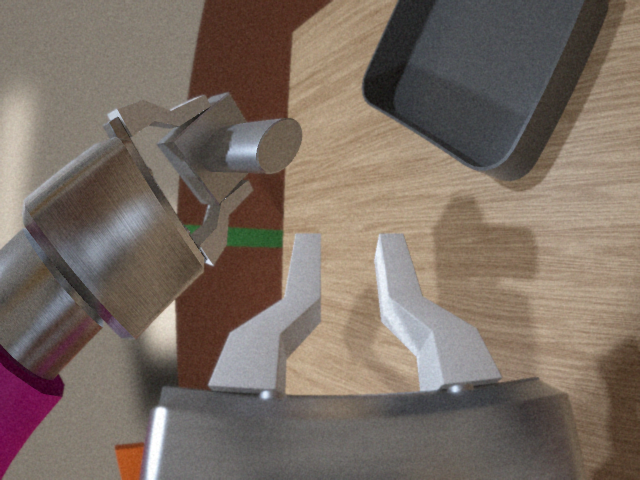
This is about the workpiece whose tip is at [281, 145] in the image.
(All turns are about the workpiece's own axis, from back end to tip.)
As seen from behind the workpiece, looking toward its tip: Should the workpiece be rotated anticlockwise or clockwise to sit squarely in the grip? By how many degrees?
anticlockwise, 8 degrees
